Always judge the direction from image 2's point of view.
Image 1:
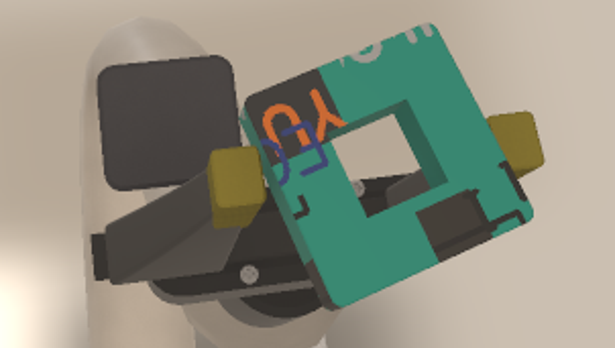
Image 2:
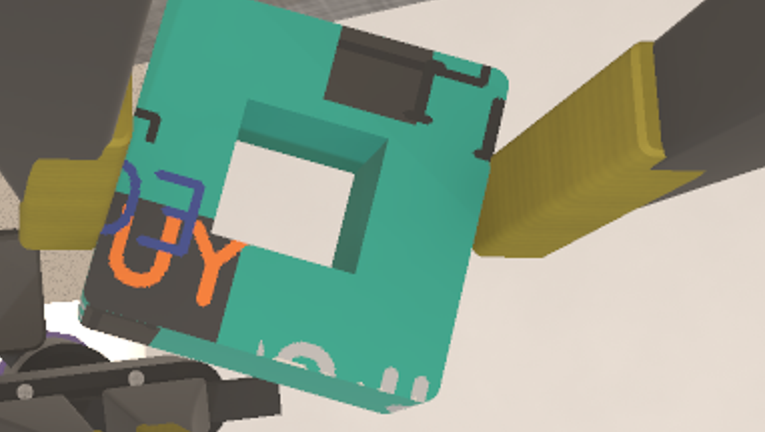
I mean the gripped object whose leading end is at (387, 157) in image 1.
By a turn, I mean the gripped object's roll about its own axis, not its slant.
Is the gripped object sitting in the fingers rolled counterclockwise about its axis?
no
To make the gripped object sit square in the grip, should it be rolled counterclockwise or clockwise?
counterclockwise
